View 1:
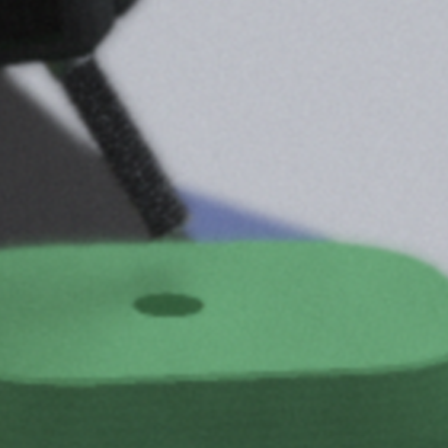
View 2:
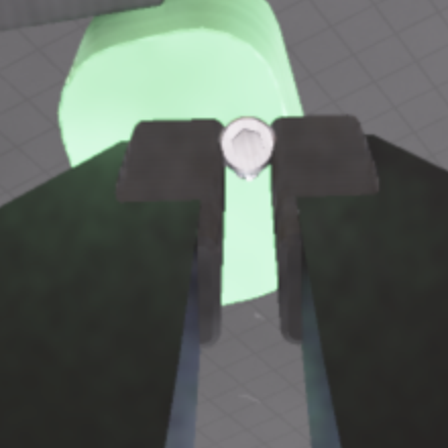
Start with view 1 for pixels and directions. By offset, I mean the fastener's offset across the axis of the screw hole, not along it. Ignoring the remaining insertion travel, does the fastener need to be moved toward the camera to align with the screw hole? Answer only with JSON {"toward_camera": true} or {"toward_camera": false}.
{"toward_camera": true}
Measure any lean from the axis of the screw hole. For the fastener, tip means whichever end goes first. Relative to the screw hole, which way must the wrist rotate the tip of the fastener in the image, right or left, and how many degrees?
Left, 31 degrees
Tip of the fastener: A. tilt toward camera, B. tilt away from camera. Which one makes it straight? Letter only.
B
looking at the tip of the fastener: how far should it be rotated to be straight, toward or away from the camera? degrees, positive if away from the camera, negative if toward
+6°
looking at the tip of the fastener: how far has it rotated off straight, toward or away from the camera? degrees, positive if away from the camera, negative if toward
-6°
